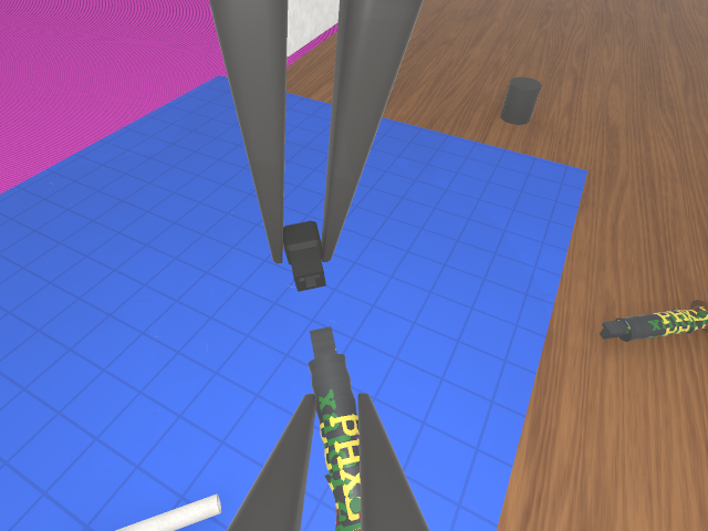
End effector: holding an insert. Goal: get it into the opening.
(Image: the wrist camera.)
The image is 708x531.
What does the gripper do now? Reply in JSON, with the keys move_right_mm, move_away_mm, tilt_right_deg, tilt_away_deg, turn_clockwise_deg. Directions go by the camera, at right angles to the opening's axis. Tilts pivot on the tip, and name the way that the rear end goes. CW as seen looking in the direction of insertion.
{"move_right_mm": -0.1, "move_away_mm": 0.1, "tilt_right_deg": 0, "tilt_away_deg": 0, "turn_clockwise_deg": -1}
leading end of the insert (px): (321, 332)
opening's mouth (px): (310, 281)
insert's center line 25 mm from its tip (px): (335, 404)
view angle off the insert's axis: 67 degrees
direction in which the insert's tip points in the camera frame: [-0.22, -0.84, 0.50]
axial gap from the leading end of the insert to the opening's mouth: 21 mm
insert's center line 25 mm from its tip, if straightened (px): (336, 404)
